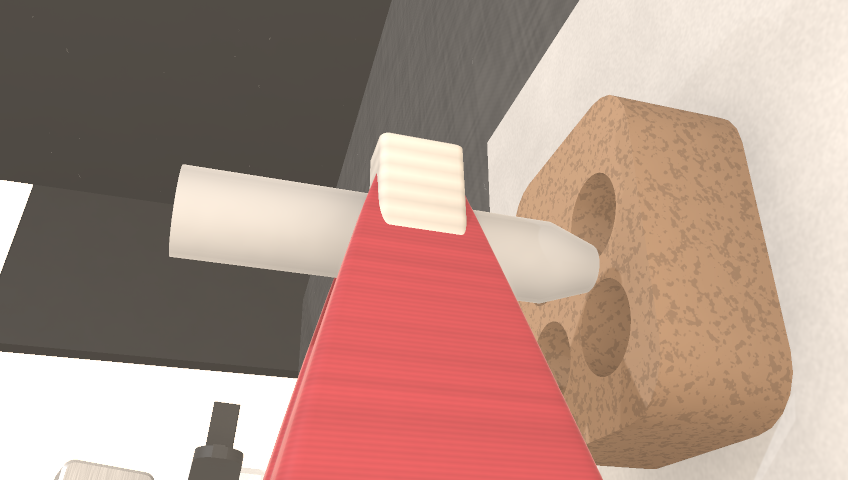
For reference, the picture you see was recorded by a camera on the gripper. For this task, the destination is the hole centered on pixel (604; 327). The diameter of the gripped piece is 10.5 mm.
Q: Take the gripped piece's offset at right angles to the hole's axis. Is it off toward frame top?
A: Yes
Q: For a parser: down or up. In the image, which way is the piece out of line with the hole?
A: up
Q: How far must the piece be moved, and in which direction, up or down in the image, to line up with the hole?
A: 7.3 mm down
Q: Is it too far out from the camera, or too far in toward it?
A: Too far in toward the camera, 1.3 mm.
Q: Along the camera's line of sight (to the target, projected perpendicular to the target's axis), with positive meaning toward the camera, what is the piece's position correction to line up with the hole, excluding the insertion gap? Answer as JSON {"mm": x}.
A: {"mm": -1.3}
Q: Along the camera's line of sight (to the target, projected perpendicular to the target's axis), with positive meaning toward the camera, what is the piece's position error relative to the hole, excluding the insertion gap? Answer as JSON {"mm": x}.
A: {"mm": 1.3}
